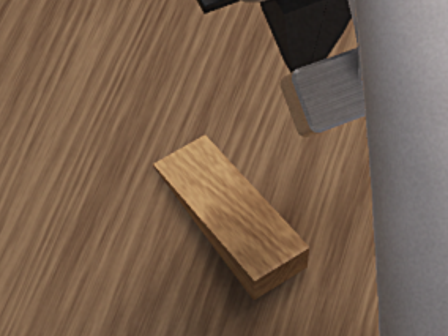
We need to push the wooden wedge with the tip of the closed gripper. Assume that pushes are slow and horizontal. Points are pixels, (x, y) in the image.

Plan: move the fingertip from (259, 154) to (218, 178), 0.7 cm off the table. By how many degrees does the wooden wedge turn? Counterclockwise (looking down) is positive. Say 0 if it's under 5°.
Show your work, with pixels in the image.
In the image, it goes mostly left.
The center of mass is at (242, 226).
The push's line passes above the center of mass.
Pushing left, above the center of mass, turns it counterclockwise.
Answer: 17
